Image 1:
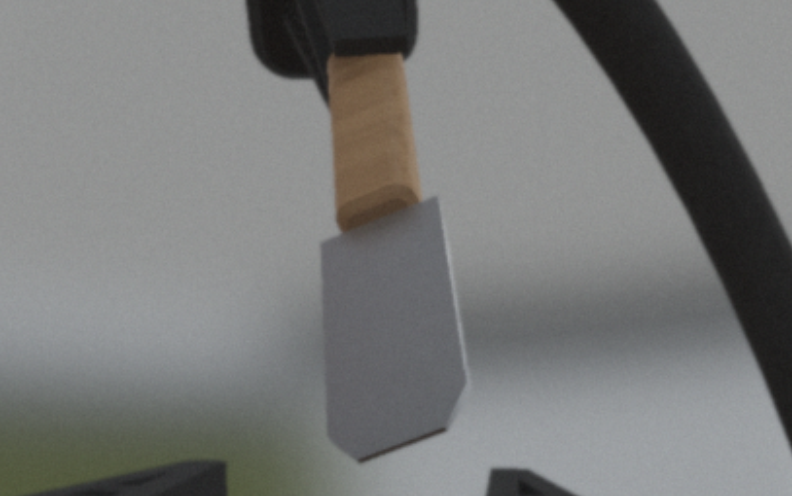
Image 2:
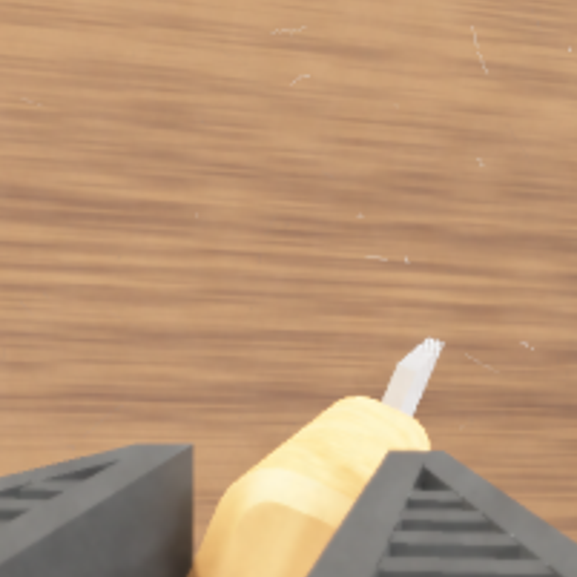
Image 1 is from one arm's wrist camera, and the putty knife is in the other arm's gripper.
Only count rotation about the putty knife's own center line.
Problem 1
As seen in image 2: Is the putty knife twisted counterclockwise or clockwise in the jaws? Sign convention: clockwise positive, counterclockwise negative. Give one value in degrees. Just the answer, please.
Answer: +22
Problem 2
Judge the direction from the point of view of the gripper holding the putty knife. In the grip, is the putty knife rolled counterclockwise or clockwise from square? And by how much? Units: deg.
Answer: 22 deg clockwise
